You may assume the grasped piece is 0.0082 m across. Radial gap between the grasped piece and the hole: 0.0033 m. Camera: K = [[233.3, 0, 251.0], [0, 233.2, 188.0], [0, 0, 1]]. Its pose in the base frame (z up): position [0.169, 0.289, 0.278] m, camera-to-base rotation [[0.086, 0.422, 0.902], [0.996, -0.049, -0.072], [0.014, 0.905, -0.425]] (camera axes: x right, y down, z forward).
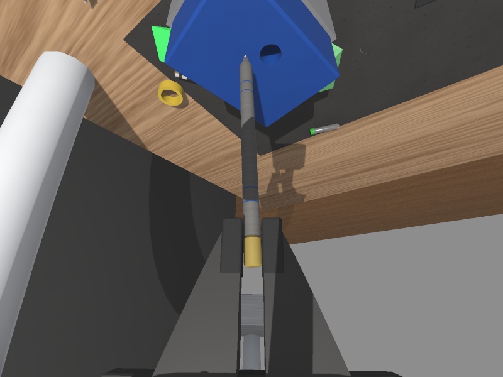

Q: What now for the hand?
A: Tilt the grasped piece's back end 2° toward the viewer, pivoting on its leading end. Move the grasped piece 17.0 mm to the right. Then guide it straight in.
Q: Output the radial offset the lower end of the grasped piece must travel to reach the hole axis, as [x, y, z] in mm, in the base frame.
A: [1.6, 17.0, 0.0]
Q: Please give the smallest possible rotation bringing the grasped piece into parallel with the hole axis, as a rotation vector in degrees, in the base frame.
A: [1, -2, 0]
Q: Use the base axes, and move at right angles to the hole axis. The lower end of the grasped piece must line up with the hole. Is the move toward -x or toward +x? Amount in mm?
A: 1.6 mm +x
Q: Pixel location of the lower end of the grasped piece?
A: [245, 55]
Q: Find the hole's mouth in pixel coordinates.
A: [270, 54]
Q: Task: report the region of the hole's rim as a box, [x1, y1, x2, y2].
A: [259, 44, 281, 64]
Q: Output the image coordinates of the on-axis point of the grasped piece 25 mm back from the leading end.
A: [246, 82]
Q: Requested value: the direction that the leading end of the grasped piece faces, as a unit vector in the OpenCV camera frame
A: [-0.04, -0.92, 0.39]
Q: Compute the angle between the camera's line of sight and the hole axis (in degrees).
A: 35
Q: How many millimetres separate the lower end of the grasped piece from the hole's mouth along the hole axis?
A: 0.2 mm
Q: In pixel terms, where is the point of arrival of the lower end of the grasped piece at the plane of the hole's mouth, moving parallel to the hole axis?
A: [245, 54]
